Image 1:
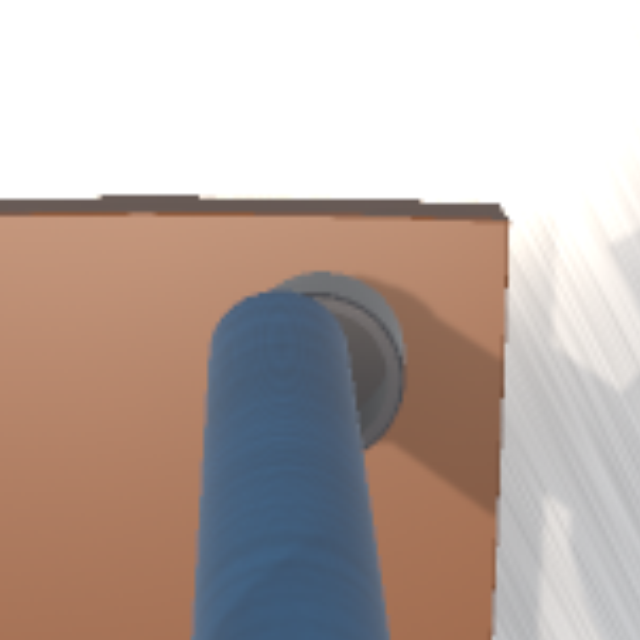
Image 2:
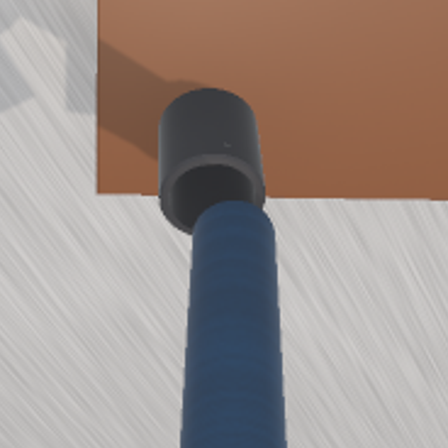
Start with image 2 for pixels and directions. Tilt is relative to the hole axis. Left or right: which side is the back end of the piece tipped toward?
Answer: Left
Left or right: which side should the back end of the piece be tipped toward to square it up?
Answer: Right
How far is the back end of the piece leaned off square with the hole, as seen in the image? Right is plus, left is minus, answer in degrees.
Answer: -3°
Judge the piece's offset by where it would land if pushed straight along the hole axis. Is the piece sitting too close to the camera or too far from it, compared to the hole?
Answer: Too far
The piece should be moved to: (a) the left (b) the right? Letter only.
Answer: a
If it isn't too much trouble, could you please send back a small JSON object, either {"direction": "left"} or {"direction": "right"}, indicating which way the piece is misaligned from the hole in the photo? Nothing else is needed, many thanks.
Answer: {"direction": "right"}
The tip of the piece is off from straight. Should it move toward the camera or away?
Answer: toward
